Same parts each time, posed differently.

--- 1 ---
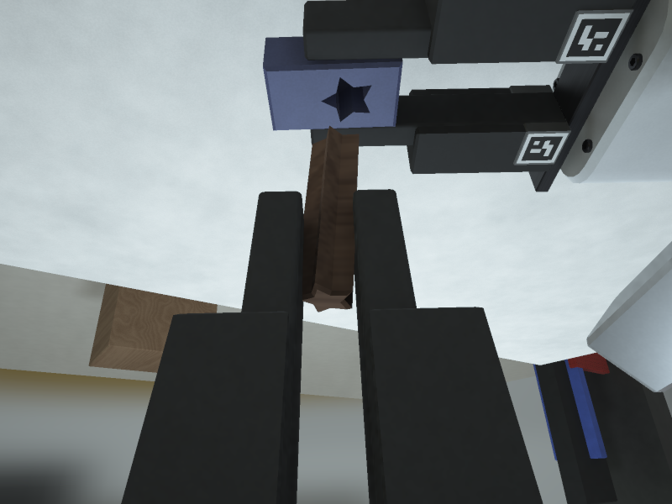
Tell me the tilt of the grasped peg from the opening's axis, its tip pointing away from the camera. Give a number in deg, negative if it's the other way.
-1
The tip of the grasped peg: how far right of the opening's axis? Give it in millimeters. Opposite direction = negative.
-4
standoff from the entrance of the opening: 29 mm

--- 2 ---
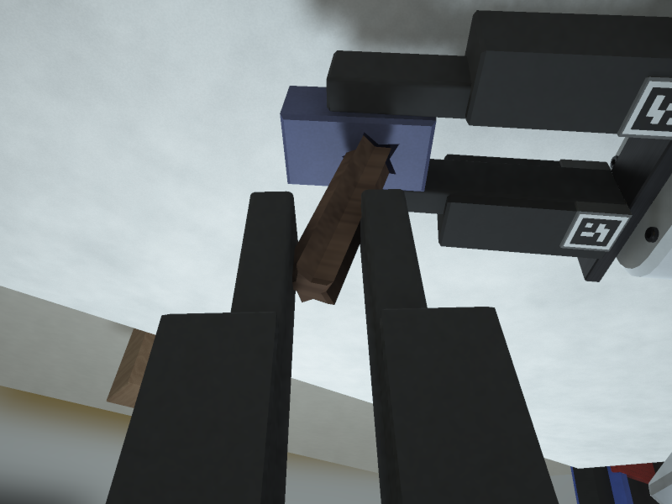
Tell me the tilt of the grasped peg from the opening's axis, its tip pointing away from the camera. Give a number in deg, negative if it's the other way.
-2
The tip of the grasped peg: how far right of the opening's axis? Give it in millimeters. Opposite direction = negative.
0
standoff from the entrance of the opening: 2 mm

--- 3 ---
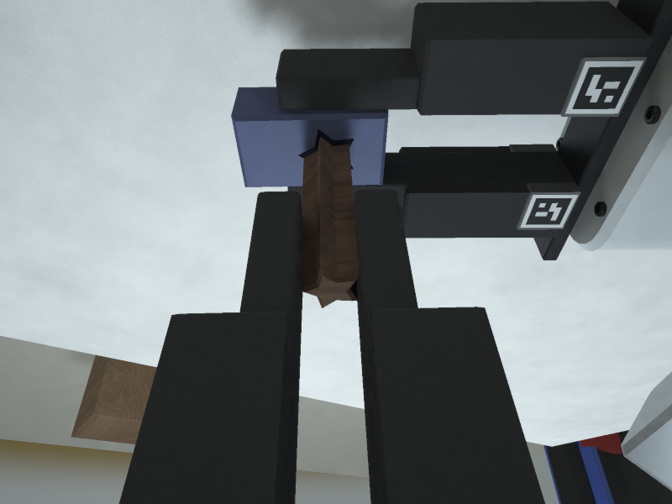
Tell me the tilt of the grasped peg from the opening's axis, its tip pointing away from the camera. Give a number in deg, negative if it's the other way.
0
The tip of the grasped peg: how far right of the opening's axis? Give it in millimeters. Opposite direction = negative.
0
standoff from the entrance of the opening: 1 mm

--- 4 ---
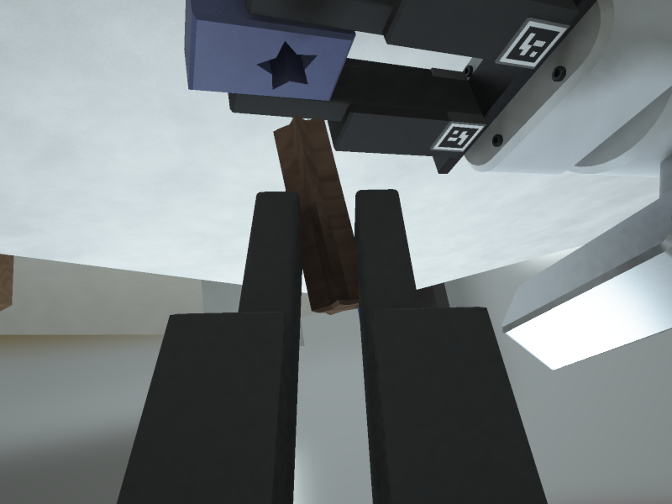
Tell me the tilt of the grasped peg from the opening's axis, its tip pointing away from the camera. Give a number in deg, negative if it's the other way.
-6
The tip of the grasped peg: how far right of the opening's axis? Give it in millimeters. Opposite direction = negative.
-1
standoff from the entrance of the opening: 22 mm

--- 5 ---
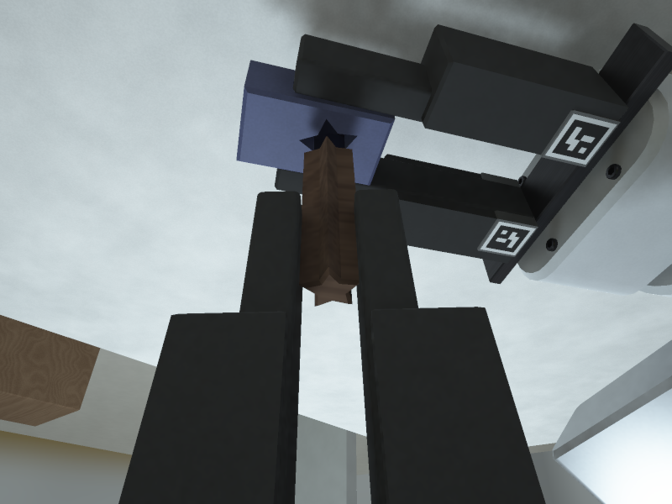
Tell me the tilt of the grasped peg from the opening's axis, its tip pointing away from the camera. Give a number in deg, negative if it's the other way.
0
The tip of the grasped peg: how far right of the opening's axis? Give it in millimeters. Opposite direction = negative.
0
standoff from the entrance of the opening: 5 mm

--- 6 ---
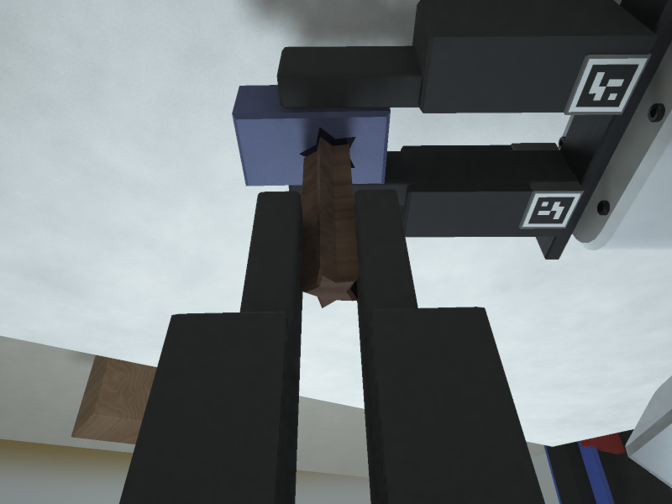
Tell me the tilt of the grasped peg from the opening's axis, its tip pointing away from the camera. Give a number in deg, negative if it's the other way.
0
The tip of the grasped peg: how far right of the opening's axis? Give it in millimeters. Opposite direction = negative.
0
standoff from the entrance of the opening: 0 mm

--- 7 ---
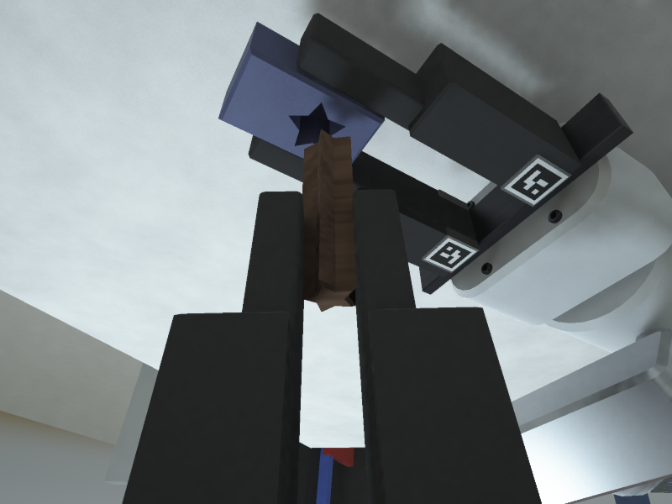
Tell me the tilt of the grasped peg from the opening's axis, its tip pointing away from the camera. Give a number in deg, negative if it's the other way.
-5
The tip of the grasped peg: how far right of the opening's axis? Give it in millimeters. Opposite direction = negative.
5
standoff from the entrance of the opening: 10 mm

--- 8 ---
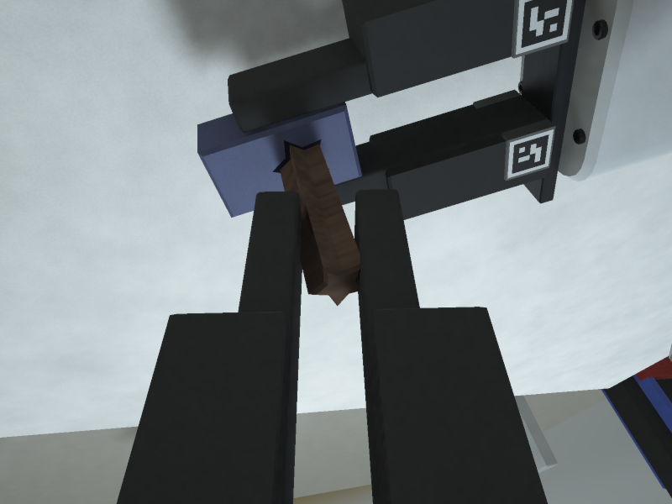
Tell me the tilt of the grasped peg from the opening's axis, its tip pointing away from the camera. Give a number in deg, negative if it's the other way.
0
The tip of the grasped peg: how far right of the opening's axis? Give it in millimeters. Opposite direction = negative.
1
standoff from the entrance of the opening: 0 mm
